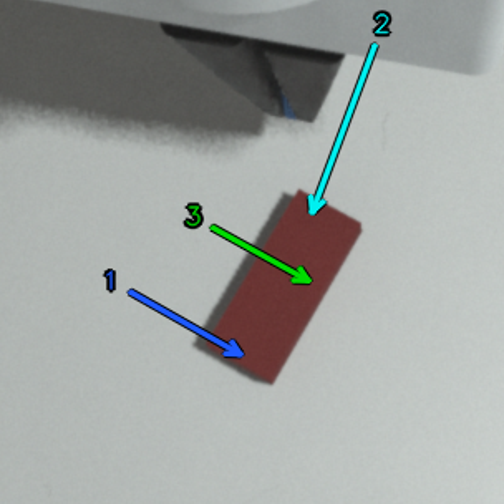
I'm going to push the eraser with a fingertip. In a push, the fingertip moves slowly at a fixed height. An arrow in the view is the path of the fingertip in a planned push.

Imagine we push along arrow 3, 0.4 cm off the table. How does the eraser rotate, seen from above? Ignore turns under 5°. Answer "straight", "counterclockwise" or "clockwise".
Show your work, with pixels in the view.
The push goes from [212, 227] to [308, 280].
In the view, it goes mostly right.
The center of mass is at [285, 286].
The push's line passes above the center of mass.
Pushing right, above the center of mass, turns it clockwise.
Answer: clockwise
